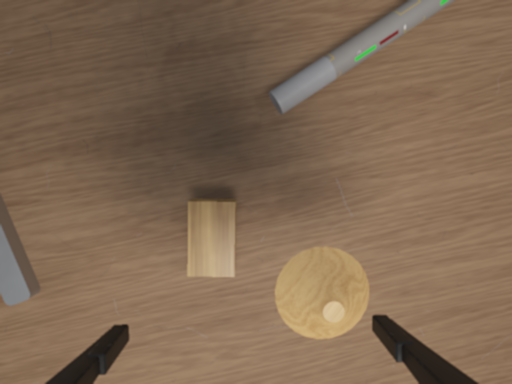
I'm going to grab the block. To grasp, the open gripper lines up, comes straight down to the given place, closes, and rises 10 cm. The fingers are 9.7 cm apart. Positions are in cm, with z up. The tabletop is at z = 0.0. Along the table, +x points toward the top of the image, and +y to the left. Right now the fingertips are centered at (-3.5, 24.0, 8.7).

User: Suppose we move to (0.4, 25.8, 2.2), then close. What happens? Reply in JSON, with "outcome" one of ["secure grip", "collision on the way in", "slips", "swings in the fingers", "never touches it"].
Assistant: {"outcome": "never touches it"}

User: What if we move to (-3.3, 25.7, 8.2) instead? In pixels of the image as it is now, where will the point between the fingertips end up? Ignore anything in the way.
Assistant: (210, 317)

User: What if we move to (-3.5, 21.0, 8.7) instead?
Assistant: (325, 326)
